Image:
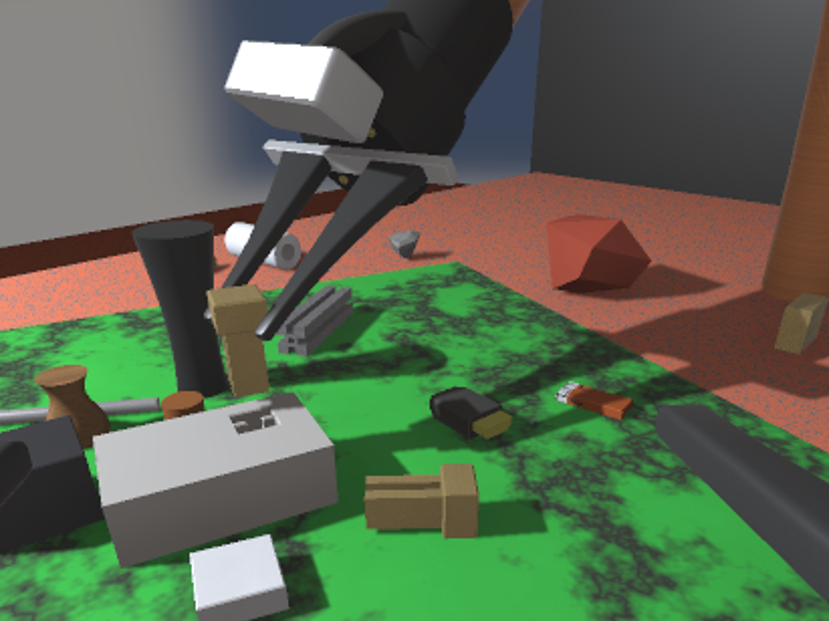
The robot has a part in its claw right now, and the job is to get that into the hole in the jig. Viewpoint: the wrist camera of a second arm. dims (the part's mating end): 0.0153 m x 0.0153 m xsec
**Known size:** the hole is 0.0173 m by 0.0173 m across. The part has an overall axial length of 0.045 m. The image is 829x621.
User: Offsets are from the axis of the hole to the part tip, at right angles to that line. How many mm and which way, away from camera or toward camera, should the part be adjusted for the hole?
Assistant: 15.8 mm toward the camera.
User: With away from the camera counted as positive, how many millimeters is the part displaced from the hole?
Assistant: 15.8 mm
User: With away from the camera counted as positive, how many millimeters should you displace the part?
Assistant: -15.8 mm
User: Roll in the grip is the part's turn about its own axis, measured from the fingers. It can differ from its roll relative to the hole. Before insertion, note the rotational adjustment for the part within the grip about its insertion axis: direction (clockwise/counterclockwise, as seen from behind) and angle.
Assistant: Counterclockwise, 31°
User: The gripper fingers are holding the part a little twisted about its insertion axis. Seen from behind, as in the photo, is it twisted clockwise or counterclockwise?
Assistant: Clockwise
